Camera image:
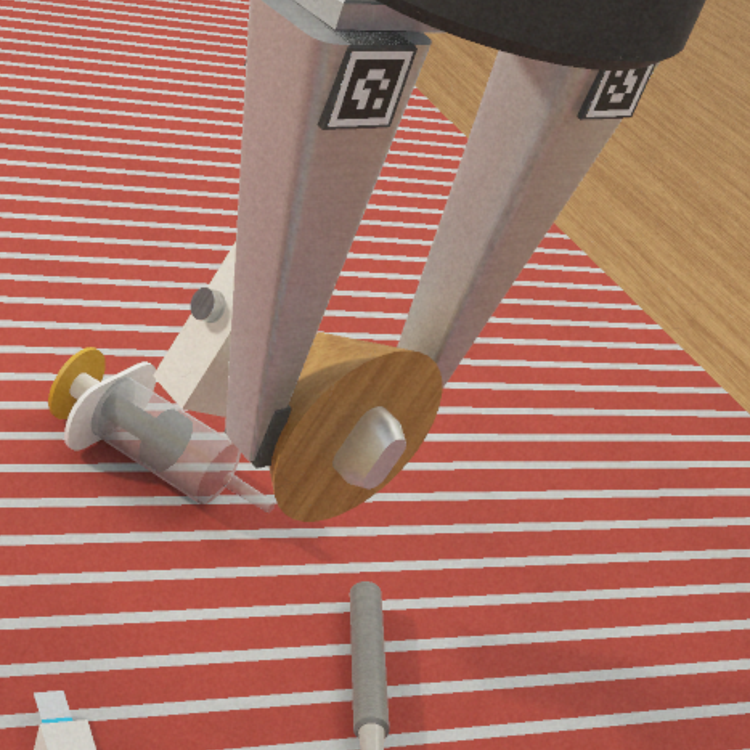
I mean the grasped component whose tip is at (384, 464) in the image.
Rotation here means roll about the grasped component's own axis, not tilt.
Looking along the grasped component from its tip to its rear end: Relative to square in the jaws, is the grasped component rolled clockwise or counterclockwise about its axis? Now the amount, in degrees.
clockwise, 20°
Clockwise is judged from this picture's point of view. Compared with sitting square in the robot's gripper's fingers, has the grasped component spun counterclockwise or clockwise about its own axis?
clockwise
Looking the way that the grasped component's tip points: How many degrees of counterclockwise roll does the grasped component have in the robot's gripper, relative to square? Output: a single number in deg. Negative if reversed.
+20
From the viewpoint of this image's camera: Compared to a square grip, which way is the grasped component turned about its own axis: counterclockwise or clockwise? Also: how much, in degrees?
clockwise, 20°
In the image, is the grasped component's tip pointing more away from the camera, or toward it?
toward
